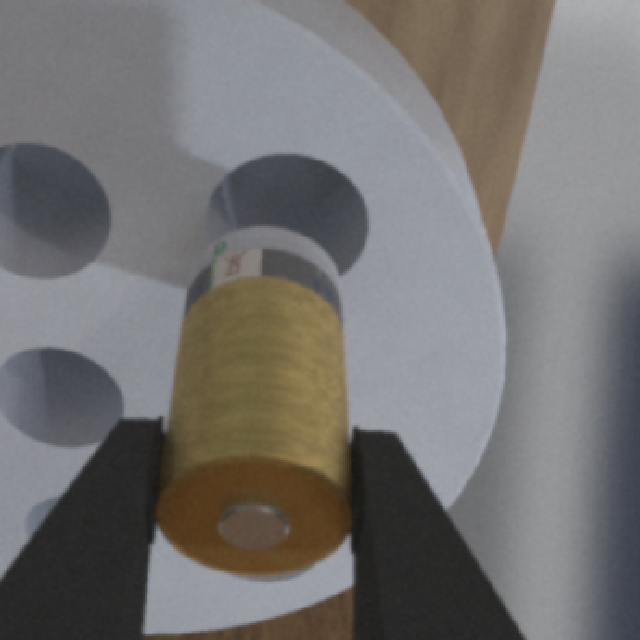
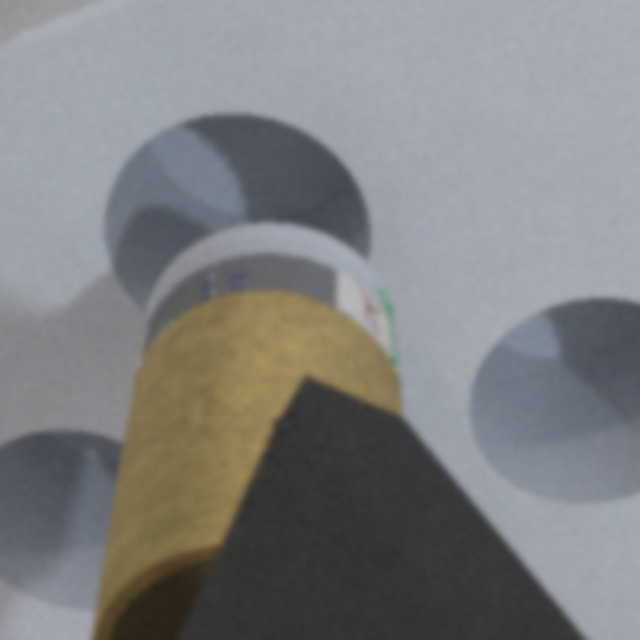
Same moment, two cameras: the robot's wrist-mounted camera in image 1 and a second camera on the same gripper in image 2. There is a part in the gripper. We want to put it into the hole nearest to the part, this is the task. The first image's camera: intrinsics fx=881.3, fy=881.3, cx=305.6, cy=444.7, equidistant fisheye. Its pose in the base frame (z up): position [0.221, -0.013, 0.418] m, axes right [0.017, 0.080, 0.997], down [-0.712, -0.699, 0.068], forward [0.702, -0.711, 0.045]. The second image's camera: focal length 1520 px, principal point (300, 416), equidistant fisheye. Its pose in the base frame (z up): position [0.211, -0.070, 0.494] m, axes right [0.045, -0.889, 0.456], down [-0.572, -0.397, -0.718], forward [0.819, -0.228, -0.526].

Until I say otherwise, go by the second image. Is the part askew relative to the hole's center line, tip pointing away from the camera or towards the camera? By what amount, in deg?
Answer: 1 degree away
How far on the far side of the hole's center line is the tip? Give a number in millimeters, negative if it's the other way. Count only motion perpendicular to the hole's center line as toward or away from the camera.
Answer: 5
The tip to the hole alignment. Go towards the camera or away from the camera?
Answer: Towards
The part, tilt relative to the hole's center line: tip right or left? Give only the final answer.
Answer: Left
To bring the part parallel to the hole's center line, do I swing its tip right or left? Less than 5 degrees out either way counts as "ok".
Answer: ok
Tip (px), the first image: (264, 288)
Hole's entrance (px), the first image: (286, 226)
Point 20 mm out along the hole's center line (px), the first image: (282, 291)
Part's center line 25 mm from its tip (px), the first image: (259, 389)
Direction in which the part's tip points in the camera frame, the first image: [-0.01, -0.74, 0.68]
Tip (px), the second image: (270, 332)
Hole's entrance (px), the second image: (236, 236)
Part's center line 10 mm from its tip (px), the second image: (268, 385)
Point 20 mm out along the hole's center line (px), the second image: (220, 333)
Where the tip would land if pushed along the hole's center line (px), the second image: (276, 281)
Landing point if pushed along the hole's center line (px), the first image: (267, 254)
